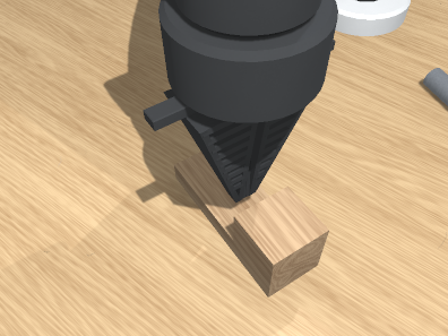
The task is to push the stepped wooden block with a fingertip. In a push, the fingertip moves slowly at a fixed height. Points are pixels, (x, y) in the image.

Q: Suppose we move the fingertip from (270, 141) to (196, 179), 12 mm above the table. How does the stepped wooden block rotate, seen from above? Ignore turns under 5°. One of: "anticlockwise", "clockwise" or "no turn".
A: anticlockwise
